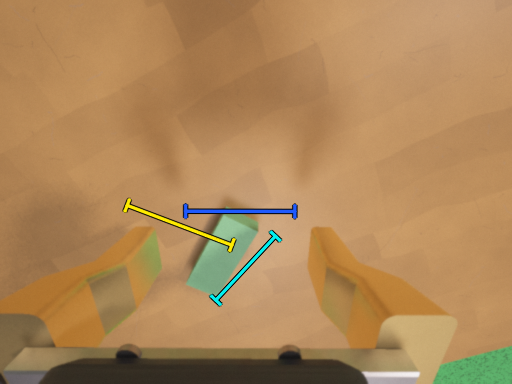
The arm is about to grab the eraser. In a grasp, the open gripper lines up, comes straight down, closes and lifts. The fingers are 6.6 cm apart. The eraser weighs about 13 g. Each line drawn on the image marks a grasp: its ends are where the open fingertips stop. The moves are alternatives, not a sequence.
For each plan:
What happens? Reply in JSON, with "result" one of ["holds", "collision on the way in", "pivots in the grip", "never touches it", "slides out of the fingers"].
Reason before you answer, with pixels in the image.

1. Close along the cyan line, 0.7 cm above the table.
Open fingertips: [215, 300] and [275, 236]
Way in: clear.
The fingers overlap it by 0.6 cm from their tips.
They meet a corner or a slope.
That's too steep for friction to hold.
Answer: {"result": "slides out of the fingers"}

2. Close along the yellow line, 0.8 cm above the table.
Open fingertips: [127, 205] and [231, 245]
Way in: a finger hits the eraser at [235, 266].
Answer: {"result": "collision on the way in"}
